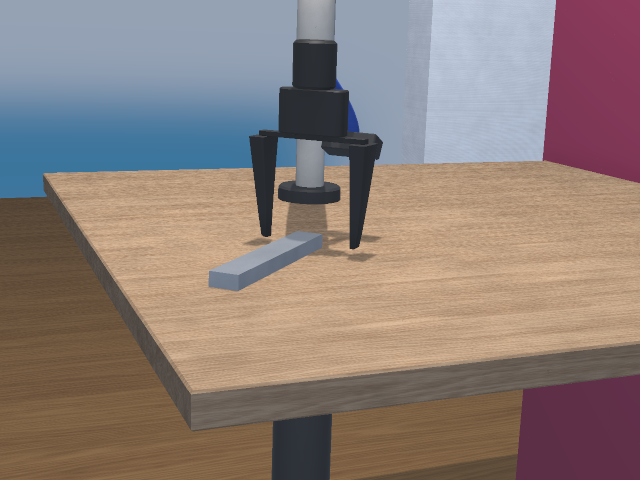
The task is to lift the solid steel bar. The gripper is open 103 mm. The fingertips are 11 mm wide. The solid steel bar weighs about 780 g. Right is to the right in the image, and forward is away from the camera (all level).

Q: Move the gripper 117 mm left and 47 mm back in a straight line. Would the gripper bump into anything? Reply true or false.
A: true
